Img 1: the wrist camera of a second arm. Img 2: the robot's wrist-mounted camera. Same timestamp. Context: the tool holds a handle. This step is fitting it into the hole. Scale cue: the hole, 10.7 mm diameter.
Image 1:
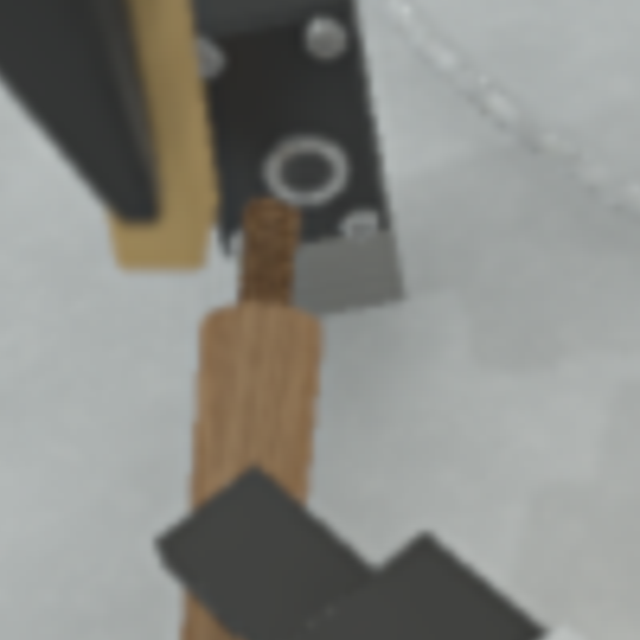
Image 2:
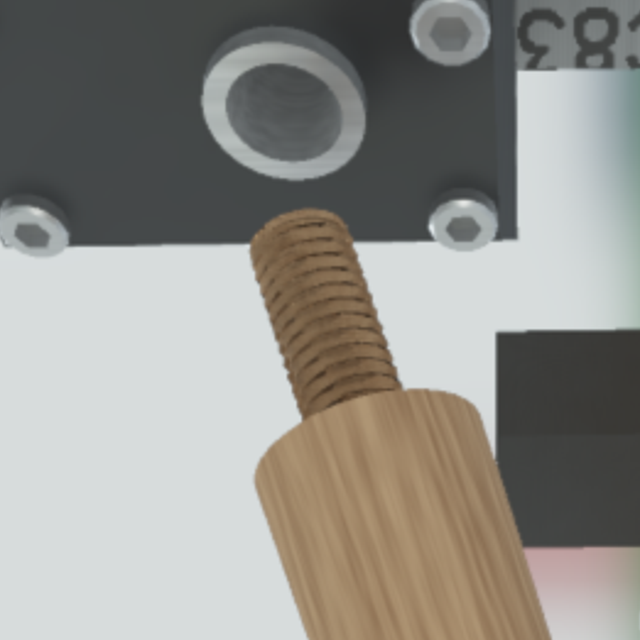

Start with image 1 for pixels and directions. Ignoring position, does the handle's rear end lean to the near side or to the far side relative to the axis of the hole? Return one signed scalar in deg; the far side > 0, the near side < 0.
18.9
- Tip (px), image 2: (298, 241)
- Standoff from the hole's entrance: 8.2 mm
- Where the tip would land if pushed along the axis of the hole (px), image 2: (303, 178)
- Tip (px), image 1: (271, 211)
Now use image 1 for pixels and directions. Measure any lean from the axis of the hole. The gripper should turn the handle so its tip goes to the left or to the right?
So the tip goes to the left.
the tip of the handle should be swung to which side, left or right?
left
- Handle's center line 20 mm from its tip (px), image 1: (263, 312)
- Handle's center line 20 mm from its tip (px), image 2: (359, 425)
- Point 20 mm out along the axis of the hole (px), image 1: (317, 246)
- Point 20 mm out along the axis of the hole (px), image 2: (268, 279)
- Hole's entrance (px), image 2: (284, 114)
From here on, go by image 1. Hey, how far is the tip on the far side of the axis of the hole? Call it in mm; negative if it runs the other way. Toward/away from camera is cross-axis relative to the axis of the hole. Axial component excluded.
1.1
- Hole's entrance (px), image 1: (307, 172)
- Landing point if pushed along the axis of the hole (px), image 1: (268, 182)
